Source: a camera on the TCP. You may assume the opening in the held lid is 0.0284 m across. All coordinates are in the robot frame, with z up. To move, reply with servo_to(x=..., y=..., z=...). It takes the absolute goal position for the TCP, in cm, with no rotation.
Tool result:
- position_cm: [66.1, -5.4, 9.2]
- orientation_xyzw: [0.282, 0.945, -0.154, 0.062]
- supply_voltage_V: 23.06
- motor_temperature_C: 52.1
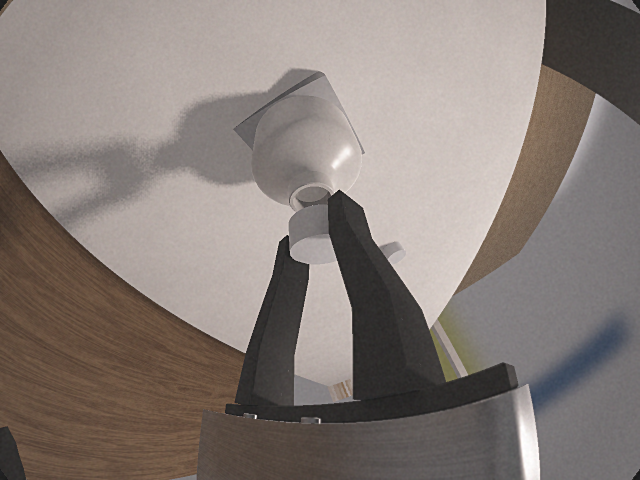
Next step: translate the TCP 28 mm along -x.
servo_to(x=63.3, y=-5.4, z=9.2)
